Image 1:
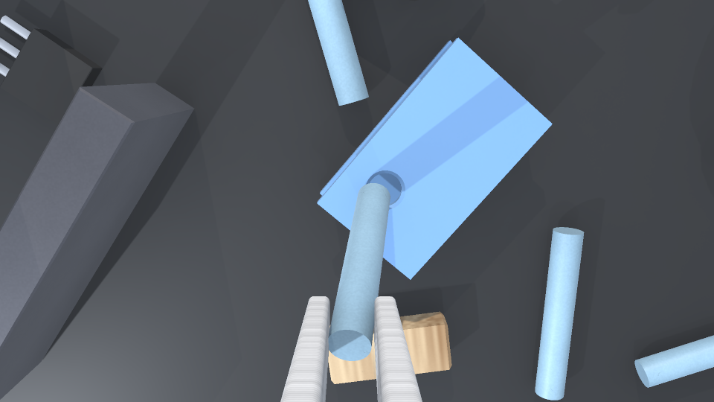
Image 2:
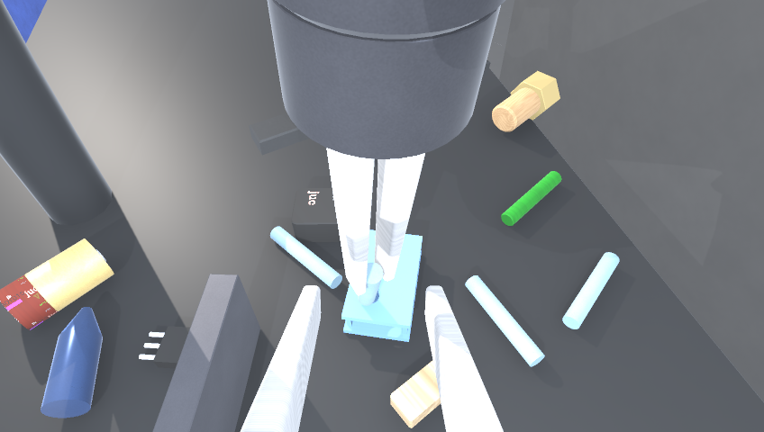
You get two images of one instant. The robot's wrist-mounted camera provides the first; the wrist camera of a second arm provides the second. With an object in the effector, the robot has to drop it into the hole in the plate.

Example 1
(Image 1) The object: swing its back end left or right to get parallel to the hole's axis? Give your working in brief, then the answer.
Leading end at (374, 196)
50 mm back along its center line: (358, 292)
If it were straight, that would be at (380, 234)
The difference has a component of 21.6 px left
At about 3.58 px/mm, that's 21.6 / 3.58 = 6.0 mm
Its back end leans asin(6.0 / 50) = 7° that way, so its leading end points right
Answer: Right

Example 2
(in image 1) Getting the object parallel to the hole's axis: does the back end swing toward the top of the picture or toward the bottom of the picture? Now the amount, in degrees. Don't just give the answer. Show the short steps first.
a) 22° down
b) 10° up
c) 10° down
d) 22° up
Leading end at (374, 196)
50 mm back along its center line: (358, 292)
If it were straight, that would be at (380, 234)
The difference has a component of 62.8 px toward the bottom of the picture
At about 3.42 px/mm, that's 62.8 / 3.42 = 18.4 mm
Its back end leans asin(18.4 / 50) = 22° that way, so its leading end points toward the top of the picture
Answer: d

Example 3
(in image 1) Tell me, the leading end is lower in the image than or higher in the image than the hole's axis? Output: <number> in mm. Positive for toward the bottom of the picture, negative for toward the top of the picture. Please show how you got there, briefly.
Leading end at (374, 196), hole at (385, 190)
Gap along the axis ≈ 2.4 mm
Pushed straight in, it lands at (373, 195)
Its miss has a component of 5.1 px toward the bottom of the picture
Scale that way ≈ 2.74 px/mm
Offset = 5.1 / 2.74 = 1.9 mm
Answer: 1.9

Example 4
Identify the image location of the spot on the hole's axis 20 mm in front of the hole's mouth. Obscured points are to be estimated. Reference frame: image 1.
(388, 202)

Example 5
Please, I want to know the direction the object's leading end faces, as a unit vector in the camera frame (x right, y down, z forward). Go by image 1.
[0.11, -0.56, 0.82]

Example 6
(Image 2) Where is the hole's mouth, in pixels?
(370, 294)

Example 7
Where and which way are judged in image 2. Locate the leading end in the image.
(366, 297)

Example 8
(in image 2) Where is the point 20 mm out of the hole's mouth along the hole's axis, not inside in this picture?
(369, 277)

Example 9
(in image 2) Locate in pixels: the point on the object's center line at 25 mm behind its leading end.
(368, 289)

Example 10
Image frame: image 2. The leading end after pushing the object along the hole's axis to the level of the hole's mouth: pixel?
(366, 298)

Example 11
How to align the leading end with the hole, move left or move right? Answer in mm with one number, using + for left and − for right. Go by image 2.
-2.8

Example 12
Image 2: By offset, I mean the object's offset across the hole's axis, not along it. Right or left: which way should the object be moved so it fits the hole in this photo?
right
